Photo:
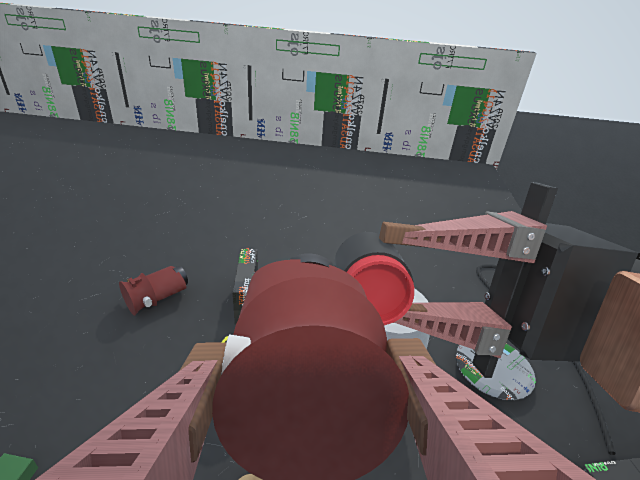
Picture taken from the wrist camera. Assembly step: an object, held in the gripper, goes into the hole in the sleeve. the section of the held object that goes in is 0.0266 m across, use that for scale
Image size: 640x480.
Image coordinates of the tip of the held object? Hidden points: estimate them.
(308, 284)
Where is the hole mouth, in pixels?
(379, 294)
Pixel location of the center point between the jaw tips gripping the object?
(308, 353)
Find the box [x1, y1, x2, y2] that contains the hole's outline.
[347, 265, 410, 322]
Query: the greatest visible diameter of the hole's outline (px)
63
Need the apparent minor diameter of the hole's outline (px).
57
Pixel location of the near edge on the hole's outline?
(373, 265)
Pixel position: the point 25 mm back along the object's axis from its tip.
(309, 314)
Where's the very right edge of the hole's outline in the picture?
(410, 287)
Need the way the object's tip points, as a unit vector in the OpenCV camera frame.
[-0.04, -0.30, 0.95]
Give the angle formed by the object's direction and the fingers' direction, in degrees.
5.4
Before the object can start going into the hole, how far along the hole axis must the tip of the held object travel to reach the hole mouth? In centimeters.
2.94 cm
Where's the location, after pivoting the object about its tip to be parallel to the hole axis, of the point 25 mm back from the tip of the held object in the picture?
(308, 315)
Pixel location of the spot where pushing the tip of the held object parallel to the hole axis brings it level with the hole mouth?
(308, 258)
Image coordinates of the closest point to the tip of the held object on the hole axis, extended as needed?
(391, 325)
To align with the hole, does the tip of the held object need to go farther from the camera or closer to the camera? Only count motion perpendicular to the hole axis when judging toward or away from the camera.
farther
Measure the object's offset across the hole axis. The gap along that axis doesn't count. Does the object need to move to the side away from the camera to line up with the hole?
Yes
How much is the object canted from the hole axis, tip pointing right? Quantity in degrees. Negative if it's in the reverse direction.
-0.6
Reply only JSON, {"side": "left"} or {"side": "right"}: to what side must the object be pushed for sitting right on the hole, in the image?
{"side": "right"}
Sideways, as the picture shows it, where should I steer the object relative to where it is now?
Further right
